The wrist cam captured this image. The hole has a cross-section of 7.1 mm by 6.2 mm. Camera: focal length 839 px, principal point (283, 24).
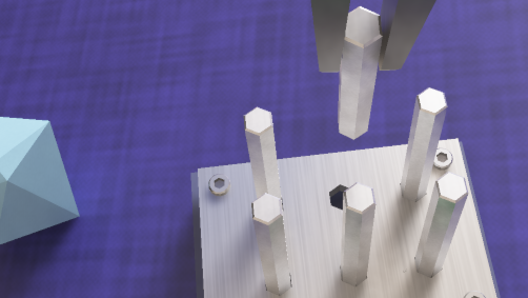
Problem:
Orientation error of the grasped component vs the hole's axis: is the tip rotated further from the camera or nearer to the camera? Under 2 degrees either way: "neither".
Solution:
Further
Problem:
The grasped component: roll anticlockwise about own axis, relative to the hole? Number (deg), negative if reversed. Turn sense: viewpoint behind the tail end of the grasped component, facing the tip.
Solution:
-4
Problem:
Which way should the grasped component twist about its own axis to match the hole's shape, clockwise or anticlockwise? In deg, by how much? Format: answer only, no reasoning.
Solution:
4 degrees anticlockwise
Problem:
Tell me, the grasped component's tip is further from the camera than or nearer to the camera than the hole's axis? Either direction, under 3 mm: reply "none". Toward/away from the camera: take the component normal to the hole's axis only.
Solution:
none
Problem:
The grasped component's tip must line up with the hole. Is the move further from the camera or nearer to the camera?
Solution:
Further
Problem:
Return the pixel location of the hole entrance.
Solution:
(342, 197)
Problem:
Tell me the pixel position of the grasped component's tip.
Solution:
(352, 124)
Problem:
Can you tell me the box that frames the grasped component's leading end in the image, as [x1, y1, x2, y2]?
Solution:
[340, 111, 365, 137]
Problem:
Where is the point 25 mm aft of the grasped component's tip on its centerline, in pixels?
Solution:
(356, 87)
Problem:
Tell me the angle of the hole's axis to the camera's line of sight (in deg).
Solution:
22
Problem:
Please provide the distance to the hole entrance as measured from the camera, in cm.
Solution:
21.7 cm
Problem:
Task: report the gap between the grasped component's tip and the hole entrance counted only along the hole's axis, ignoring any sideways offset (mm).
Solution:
44.6
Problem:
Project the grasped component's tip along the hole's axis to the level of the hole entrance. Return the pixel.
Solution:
(348, 205)
